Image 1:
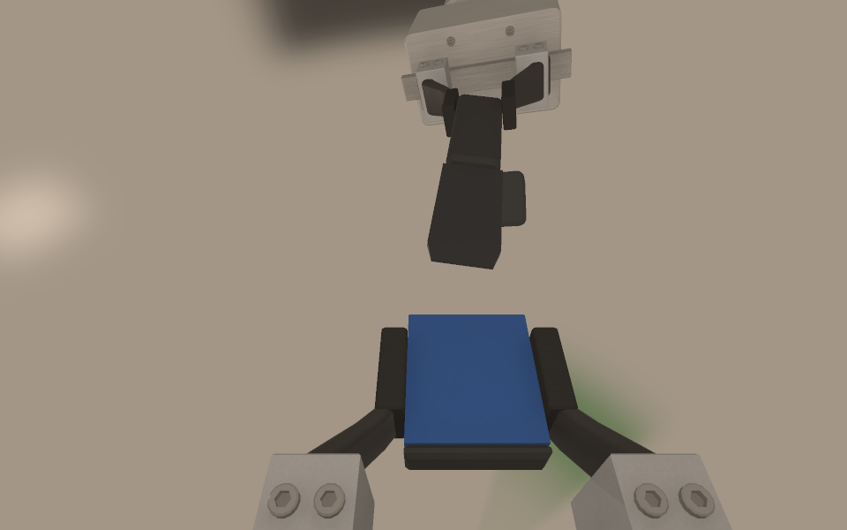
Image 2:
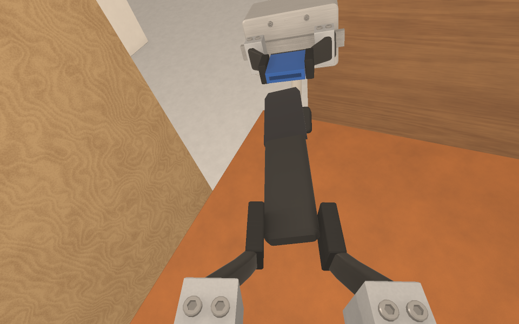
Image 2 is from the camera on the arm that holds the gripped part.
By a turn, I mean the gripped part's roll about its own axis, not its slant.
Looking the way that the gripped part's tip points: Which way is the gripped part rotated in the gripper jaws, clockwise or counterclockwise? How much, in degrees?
15° counterclockwise
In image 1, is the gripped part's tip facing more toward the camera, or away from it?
toward
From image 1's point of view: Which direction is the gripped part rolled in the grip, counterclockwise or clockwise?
clockwise
